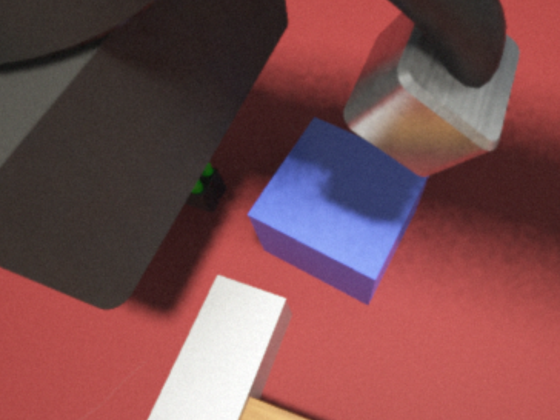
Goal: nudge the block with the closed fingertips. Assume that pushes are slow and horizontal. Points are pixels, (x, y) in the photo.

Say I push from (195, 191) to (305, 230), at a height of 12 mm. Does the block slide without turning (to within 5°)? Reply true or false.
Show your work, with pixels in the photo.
In the photo, it goes mostly right.
The center of mass is at (341, 212). Projected to the push's height, it's at (341, 219).
The push's line passes below the center of mass.
Pushing right, below the center of mass, turns it counterclockwise.
Answer: false
